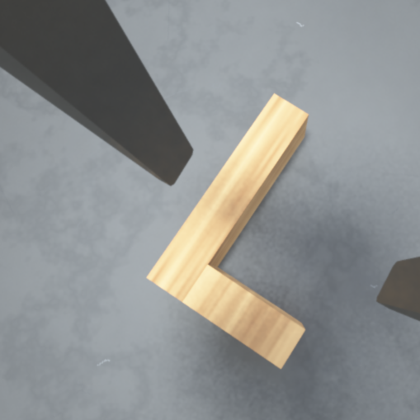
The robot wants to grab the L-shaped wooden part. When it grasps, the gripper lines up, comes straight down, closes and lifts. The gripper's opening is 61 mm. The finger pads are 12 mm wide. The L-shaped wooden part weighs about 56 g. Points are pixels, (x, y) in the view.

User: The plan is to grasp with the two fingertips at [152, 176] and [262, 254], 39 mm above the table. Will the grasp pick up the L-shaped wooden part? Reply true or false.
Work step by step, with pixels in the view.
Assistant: Way in: clear.
Between the pads: nothing. They close 10 mm short of it.
Answer: false
